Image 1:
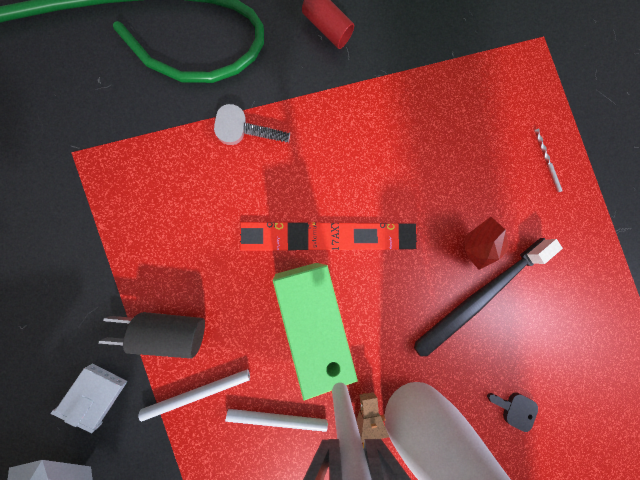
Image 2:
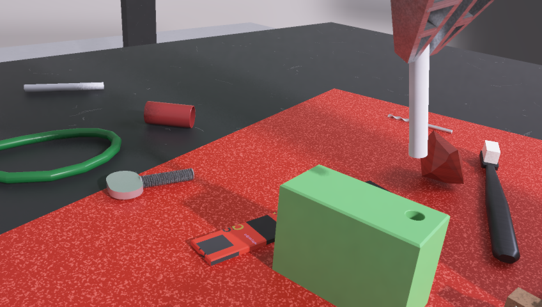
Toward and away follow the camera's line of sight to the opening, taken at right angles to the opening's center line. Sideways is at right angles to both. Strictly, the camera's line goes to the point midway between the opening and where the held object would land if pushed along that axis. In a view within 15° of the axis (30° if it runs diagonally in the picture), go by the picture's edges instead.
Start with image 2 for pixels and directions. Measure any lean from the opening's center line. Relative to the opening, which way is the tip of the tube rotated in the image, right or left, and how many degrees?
Right, 10 degrees

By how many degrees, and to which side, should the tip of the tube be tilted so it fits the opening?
10° to the left

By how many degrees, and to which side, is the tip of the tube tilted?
10° to the right

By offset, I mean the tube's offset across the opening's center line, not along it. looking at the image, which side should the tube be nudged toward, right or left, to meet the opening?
right

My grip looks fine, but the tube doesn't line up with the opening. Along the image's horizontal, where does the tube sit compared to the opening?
To the left of it.

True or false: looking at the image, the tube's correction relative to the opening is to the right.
True
